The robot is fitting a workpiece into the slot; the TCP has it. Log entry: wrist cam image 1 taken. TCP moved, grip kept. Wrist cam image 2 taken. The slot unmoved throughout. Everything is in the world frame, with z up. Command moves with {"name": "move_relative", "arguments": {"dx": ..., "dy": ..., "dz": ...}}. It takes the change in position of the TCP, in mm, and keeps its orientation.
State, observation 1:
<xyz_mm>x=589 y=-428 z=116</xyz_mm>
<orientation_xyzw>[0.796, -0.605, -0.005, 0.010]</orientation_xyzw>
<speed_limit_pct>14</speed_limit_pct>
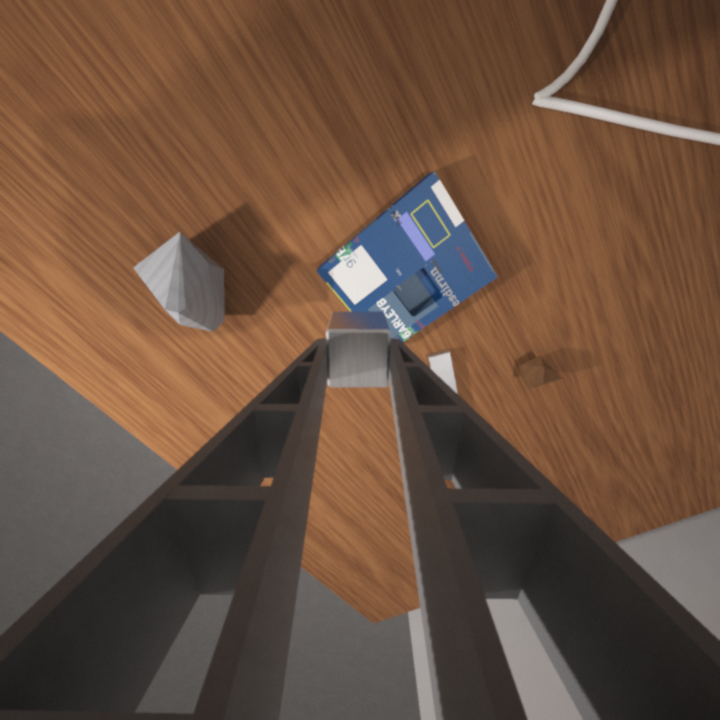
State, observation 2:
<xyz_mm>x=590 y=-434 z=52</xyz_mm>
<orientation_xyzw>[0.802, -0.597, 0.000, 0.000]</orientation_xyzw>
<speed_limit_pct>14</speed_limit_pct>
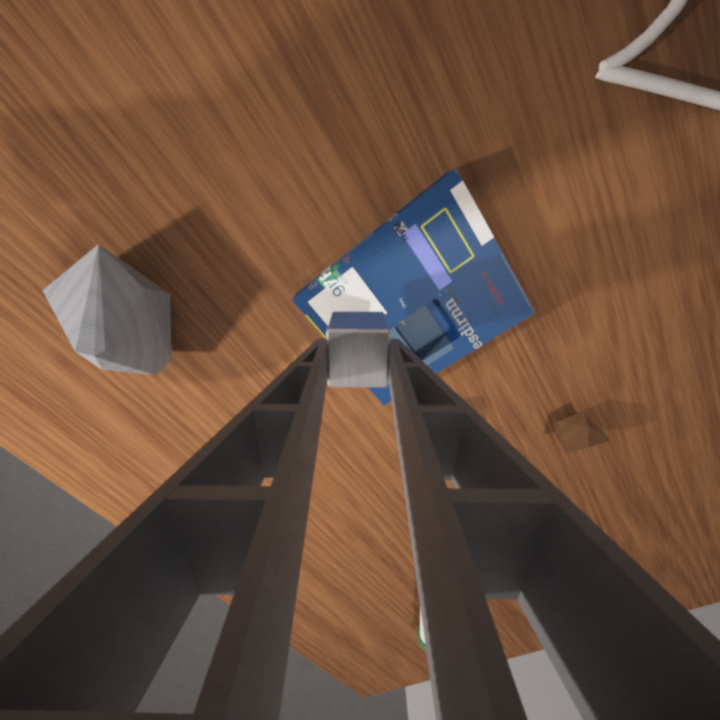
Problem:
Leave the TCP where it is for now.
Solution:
{"name": "move_relative", "arguments": {"dx": 0, "dy": 0, "dz": 0}}
